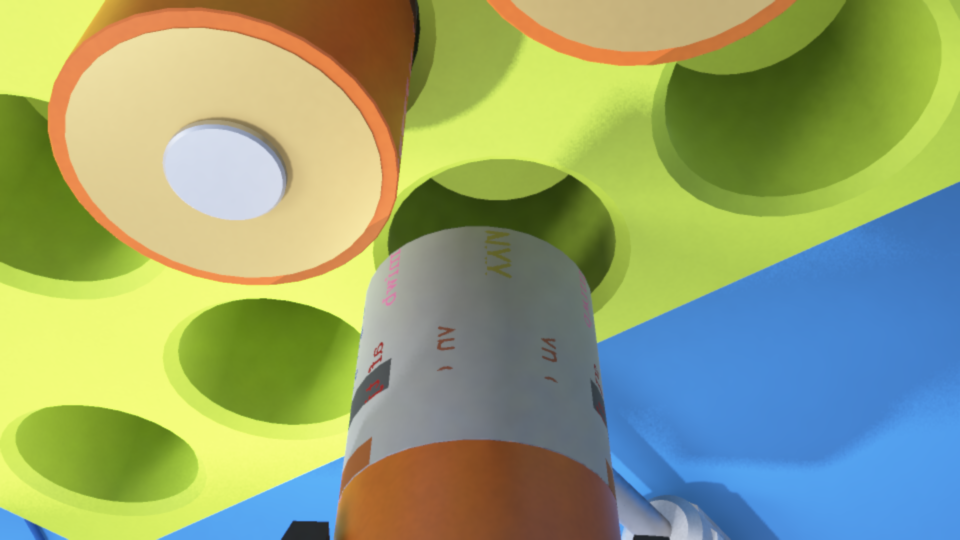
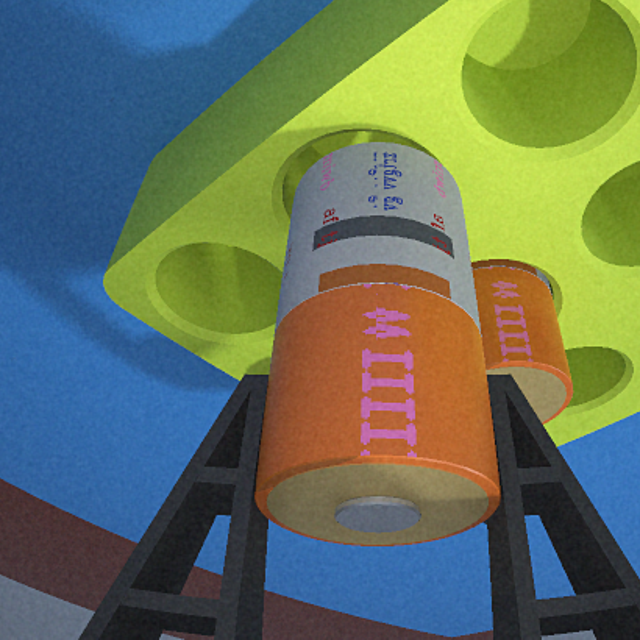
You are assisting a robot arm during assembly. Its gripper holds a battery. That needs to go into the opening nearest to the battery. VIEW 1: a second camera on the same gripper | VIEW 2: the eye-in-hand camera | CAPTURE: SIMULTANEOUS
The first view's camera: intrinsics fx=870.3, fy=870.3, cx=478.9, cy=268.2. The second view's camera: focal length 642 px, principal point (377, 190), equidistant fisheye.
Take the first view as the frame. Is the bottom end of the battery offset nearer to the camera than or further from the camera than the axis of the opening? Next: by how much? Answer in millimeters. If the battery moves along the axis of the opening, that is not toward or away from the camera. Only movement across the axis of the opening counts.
3.9 mm further

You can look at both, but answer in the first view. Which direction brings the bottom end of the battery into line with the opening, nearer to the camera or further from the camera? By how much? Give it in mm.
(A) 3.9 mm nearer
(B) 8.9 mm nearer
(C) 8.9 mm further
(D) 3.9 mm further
A

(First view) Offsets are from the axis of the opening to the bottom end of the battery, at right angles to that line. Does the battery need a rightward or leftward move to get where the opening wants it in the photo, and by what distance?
Rightward, 3.5 mm

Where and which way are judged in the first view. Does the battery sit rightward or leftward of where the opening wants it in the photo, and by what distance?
Leftward, 3.5 mm

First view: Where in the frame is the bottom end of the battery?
(478, 309)

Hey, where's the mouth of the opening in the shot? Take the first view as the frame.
(501, 259)

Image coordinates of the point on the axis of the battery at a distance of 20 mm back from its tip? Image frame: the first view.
(478, 421)

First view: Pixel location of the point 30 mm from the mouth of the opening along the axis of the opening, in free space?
(505, 426)

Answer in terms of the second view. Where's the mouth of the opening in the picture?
(362, 204)

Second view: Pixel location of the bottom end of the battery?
(377, 209)

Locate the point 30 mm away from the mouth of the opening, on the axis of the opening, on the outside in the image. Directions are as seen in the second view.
(360, 318)

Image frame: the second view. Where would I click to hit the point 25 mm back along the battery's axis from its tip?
(377, 308)

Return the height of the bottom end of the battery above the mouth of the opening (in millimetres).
6.4

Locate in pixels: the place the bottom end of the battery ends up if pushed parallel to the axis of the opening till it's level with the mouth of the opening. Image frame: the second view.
(377, 188)

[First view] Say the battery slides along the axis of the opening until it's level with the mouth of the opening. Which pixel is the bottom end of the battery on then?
(478, 278)
